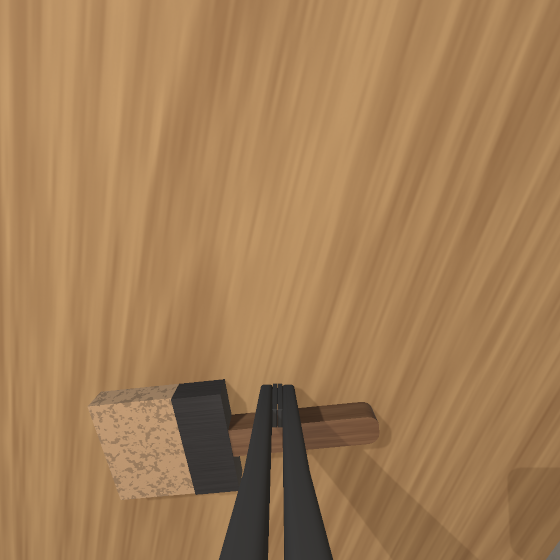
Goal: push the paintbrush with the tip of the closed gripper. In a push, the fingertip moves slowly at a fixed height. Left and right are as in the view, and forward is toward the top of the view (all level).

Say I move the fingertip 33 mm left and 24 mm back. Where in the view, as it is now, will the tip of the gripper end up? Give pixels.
[219, 427]

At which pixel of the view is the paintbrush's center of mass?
[211, 437]

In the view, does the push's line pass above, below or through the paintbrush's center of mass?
Through it

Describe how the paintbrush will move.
It slides along with almost no turn.
